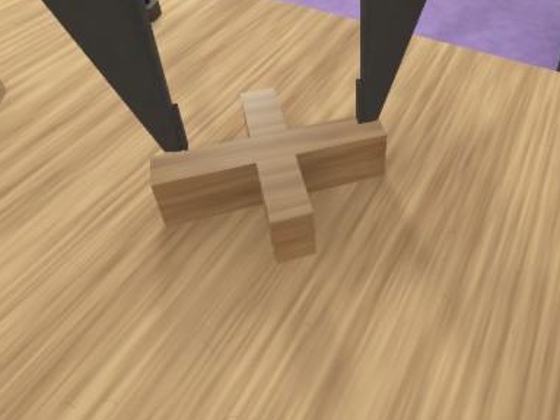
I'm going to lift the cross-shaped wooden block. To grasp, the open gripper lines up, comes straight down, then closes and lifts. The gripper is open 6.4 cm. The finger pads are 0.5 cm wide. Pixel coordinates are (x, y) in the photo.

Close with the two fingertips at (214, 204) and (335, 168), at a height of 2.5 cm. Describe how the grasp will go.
It's held firmly, and lifts cleanly.
